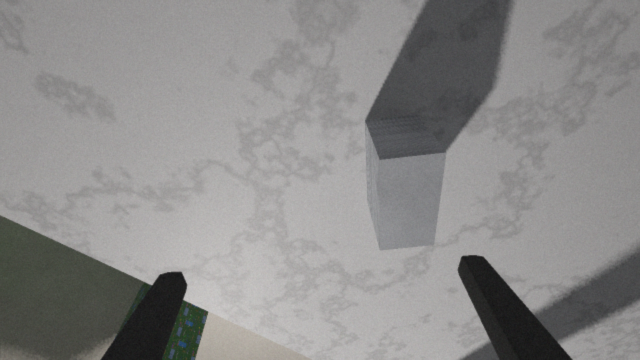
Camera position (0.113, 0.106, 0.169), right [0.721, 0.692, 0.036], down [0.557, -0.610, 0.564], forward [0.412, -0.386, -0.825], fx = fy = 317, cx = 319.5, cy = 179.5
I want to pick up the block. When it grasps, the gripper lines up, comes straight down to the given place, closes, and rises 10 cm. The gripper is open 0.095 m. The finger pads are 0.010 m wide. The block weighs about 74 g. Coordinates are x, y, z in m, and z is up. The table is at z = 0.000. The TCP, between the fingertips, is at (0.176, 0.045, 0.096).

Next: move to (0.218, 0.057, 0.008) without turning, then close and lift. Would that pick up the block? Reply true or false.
true

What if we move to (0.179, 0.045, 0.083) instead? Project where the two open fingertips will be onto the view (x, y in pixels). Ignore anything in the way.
(202, 253) and (449, 240)

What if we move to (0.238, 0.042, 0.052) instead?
(308, 263) and (482, 254)
